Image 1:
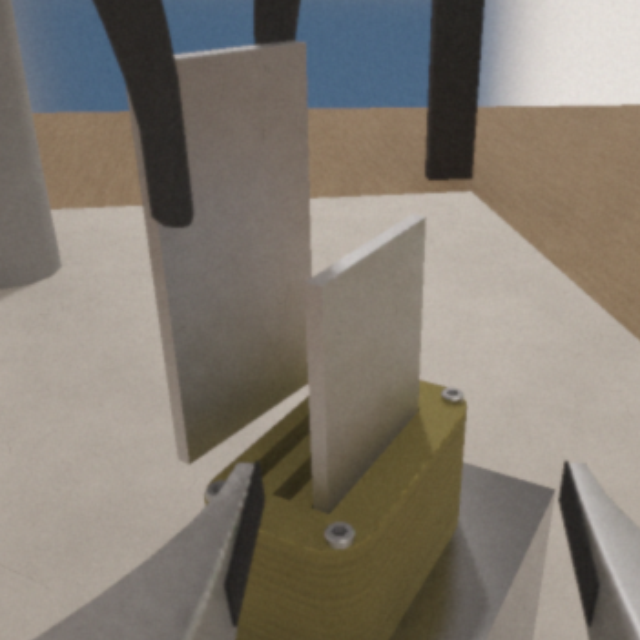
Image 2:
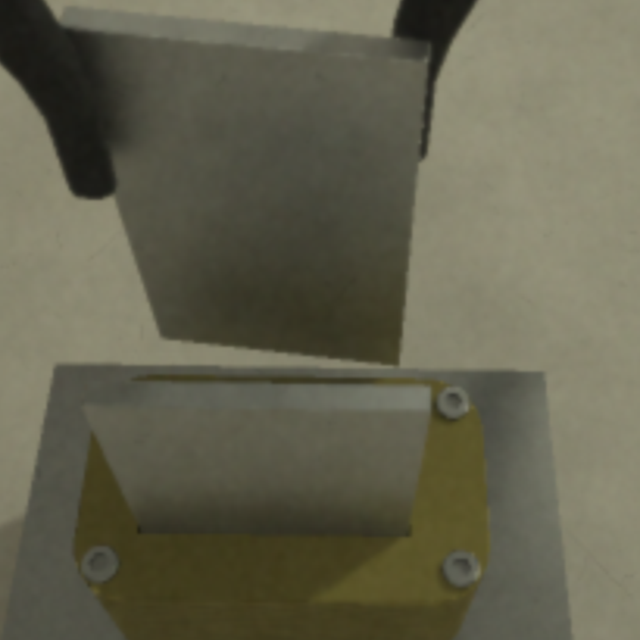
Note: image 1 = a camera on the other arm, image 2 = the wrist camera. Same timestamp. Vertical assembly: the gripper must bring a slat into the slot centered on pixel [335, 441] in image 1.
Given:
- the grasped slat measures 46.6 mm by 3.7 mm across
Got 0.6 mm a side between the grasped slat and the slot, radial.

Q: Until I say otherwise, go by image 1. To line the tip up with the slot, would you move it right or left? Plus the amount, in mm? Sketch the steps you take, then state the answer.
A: Tip at (252, 416), slot at (335, 441)
Gap along the axis ≈ 0.4 mm
Pushed straight in, it lands at (252, 418)
Its miss has a component of 81.5 px left
Scale that way ≈ 4.03 px/mm
Offset = 81.5 / 4.03 = 20.2 mm
So: 20.2 mm right
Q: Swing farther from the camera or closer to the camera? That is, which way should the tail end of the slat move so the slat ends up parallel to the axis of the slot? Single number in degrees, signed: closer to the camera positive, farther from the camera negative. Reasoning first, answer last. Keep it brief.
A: Tip at (252, 416)
50 mm back along its center line: (238, 231)
If it were straight, that would be at (236, 230)
The difference has a component of 1.5 px closer to the camera
At about 1.47 px/mm, that's 1.5 / 1.47 = 1.0 mm
Its tail end leans asin(1.0 / 50) = 1° that way, so its tip points farther from the camera
So: -1
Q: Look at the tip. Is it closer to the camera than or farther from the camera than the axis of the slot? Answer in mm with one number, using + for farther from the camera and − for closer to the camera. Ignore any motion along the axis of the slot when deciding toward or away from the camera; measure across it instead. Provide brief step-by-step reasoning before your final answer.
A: Image 1: tip at (252, 416), slot at (335, 441)
Image 2: tip at (280, 344), slot at (277, 465)
Let g be the gap along the axis, d the offset away from image 1's camera, and s the offset to the right in image 1
s ≈ -20.2 mm
In image 1 it looks 7.1 mm out along the axis: 0.82 g + 0.57 d + 0.04 s = 7.1
In image 2 it looks 3.3 mm across the axis (right is positive): 0.9 d + 0.43 s = 3.3
Solving: g = 0.4 mm, d = 13.3 mm
So: 13.3
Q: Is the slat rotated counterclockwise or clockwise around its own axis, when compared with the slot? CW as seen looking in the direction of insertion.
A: Clockwise
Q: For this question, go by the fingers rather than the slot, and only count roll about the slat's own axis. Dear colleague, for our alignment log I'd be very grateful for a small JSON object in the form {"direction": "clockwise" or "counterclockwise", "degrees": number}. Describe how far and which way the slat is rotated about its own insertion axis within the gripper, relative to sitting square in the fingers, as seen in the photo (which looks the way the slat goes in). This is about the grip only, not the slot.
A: {"direction": "clockwise", "degrees": 15}
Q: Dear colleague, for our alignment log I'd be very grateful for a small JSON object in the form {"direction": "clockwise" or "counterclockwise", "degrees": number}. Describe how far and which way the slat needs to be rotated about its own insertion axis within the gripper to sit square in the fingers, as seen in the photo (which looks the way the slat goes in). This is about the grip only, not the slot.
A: {"direction": "counterclockwise", "degrees": 15}
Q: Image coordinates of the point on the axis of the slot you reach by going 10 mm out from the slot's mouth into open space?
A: (334, 407)
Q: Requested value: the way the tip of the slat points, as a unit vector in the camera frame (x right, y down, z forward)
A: [-0.04, 0.87, 0.48]
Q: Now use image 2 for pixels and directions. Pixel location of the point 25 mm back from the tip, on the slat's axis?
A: (273, 281)
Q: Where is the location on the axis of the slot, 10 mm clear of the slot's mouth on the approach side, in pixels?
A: (275, 445)
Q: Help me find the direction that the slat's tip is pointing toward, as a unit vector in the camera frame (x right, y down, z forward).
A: [-0.01, 0.57, 0.82]
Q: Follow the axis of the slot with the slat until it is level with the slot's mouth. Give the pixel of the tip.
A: (280, 345)
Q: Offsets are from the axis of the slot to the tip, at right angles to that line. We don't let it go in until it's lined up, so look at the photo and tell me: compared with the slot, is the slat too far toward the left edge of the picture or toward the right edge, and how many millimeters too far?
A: Toward the right edge, 2.8 mm
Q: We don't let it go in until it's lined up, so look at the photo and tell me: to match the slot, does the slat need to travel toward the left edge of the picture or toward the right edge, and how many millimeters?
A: Toward the left edge, 2.8 mm
